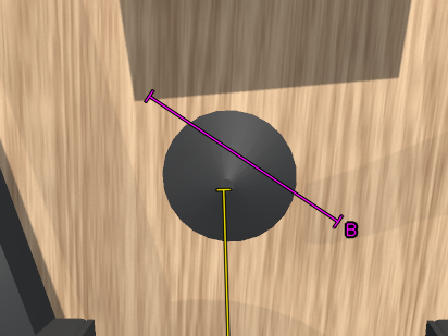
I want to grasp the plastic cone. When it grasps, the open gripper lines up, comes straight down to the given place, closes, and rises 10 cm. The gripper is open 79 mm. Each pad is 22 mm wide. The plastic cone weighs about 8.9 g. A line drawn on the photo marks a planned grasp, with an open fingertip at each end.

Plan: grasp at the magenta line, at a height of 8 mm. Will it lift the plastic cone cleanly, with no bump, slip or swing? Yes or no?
No
